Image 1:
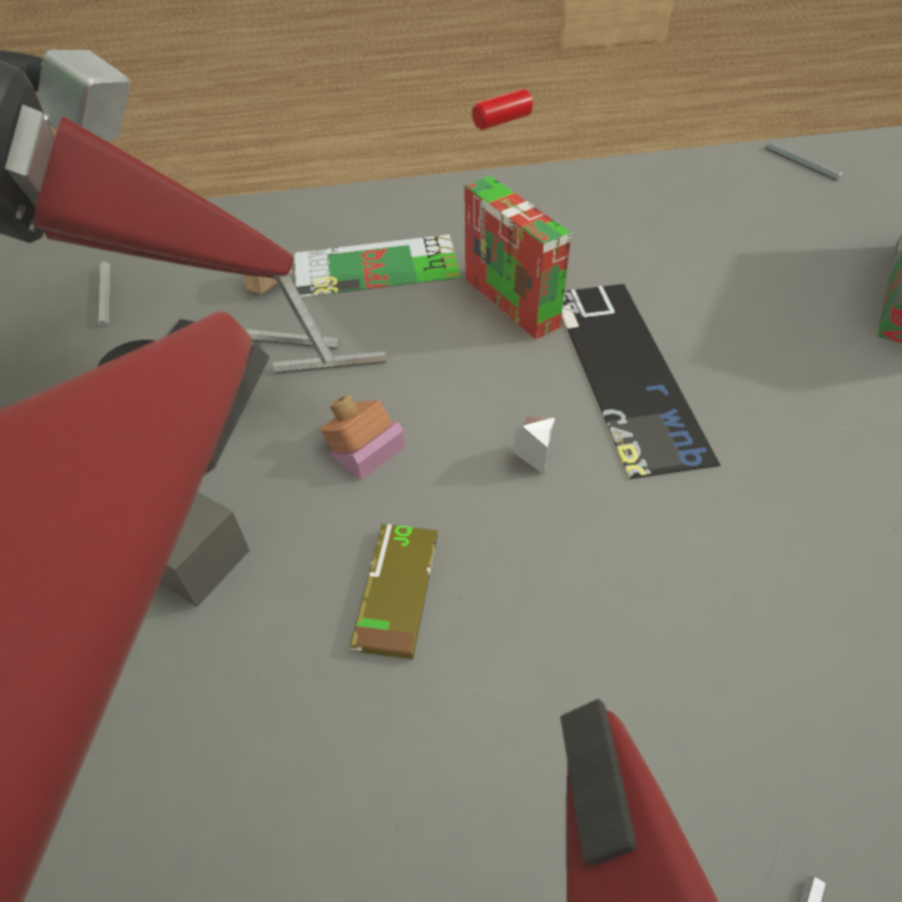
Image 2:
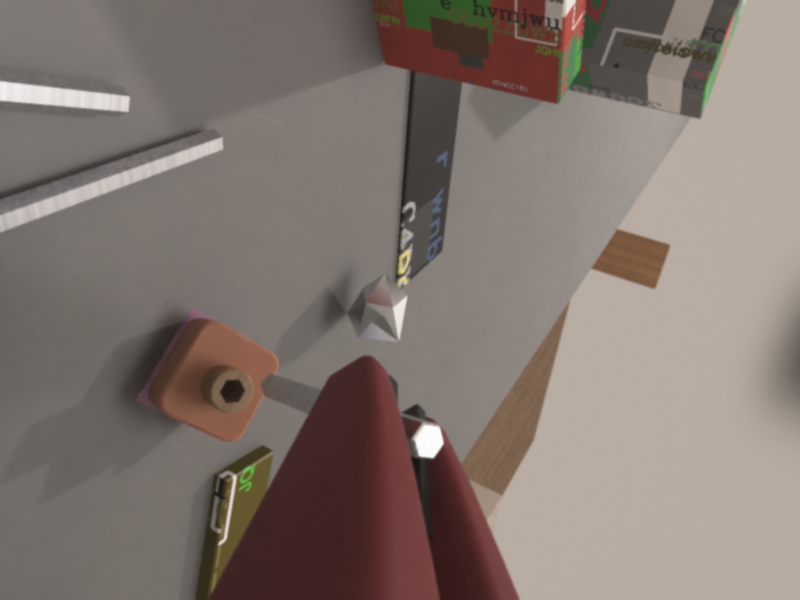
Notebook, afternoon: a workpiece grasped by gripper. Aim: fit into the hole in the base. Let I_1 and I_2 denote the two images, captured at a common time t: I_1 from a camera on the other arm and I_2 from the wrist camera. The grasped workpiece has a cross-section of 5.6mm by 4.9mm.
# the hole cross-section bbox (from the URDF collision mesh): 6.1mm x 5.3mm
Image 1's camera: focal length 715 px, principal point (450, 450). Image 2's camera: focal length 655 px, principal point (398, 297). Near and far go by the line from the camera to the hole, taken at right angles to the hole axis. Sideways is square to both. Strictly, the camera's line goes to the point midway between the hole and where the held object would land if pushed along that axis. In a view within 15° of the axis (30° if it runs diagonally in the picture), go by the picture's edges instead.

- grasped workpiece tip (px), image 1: (329, 361)
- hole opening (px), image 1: (339, 400)
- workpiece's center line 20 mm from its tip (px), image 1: (305, 319)
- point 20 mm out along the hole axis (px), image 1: (315, 359)
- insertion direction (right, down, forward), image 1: [0.44, 0.83, 0.33]
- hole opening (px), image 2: (232, 391)
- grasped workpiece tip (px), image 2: (272, 385)
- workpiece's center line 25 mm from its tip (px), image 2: (326, 405)
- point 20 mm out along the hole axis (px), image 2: (265, 407)
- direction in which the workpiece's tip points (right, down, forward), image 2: [-0.55, -0.03, 0.83]
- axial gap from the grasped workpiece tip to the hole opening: 16.5 mm
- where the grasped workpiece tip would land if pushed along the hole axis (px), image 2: (244, 374)
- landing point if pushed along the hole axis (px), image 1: (348, 394)

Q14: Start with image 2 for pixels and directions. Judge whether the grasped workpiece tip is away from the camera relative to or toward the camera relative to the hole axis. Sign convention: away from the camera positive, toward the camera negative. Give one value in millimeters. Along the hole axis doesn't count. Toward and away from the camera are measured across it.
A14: 0.9

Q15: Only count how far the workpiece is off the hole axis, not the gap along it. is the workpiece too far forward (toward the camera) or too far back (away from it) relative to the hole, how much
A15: too far back, 0.9 mm

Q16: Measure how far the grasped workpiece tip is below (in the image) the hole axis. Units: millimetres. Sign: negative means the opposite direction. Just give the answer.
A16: -4.5

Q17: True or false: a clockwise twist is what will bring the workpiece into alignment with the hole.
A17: False

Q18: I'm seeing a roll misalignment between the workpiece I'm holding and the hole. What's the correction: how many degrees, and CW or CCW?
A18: 12° CCW

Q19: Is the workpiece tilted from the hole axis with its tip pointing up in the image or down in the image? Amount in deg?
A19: 1° down

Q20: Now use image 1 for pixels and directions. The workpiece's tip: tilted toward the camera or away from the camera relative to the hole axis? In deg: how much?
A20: 0°

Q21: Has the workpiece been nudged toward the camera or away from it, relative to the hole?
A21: Away from it
